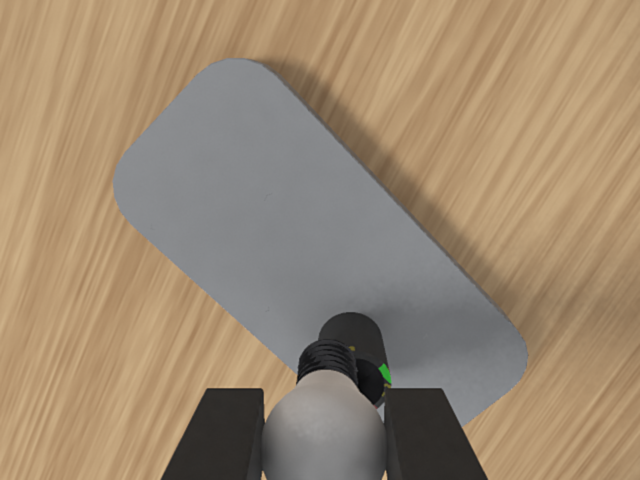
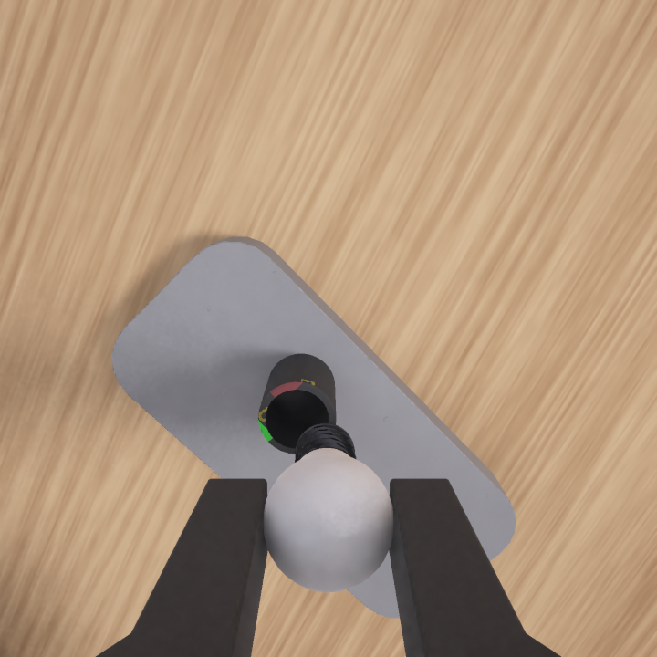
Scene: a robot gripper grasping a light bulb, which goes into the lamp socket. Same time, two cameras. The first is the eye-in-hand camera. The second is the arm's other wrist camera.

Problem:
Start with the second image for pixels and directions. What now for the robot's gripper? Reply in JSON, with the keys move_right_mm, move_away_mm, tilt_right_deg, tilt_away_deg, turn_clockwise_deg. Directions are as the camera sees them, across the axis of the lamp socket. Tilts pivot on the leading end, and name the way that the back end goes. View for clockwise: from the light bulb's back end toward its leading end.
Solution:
{"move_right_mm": -5.9, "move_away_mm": -5.5, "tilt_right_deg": -1, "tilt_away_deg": 1, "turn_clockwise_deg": 0}
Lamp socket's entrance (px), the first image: (354, 385)
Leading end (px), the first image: (327, 363)
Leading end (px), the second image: (324, 449)
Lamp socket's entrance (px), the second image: (297, 419)
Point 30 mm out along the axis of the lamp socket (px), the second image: (286, 503)
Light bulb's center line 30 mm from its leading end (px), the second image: (329, 539)
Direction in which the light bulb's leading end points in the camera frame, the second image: [-0.03, -0.23, 0.97]
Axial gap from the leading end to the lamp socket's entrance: 1.2 mm
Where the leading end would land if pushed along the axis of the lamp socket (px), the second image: (324, 446)
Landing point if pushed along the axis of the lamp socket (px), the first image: (327, 360)
